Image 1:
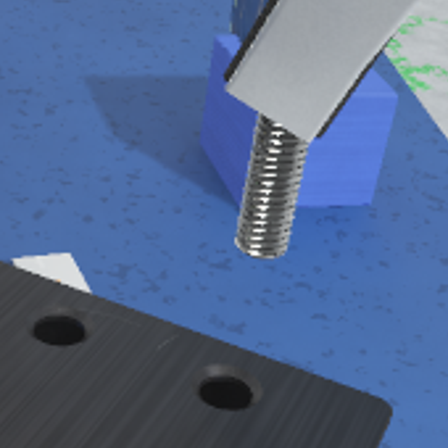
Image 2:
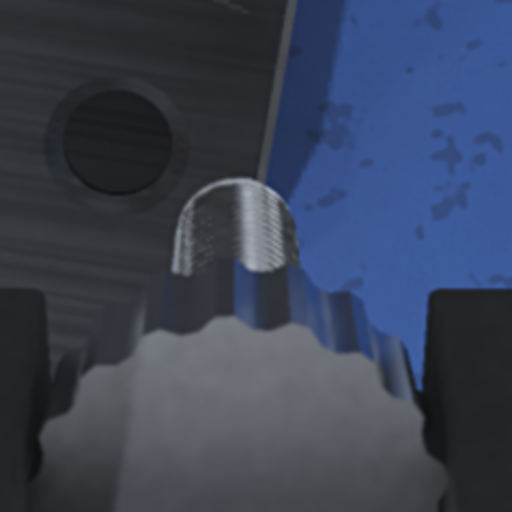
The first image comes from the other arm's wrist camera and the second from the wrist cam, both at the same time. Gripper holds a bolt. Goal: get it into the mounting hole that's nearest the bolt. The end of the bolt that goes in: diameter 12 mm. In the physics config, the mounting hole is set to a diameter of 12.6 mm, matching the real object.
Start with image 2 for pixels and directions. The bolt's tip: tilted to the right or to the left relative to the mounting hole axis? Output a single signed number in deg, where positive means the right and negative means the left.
0
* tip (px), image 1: [260, 246]
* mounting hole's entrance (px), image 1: [226, 387]
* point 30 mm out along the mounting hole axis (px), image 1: [247, 278]
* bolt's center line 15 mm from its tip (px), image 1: [272, 187]
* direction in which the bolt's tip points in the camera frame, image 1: [-0.12, 0.80, 0.59]
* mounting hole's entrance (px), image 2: [116, 146]
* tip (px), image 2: [236, 233]
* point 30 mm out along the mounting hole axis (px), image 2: [97, 230]
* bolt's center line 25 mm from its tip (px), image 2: [236, 326]
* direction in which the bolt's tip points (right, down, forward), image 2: [0.00, -0.20, 0.98]
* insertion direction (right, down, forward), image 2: [0.00, -0.20, 0.98]
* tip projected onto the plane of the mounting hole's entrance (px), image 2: [236, 149]
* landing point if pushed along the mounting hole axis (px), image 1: [239, 353]
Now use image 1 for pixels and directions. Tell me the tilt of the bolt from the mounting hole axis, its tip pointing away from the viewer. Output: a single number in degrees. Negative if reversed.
0
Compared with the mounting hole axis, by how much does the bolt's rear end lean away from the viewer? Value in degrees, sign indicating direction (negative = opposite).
0
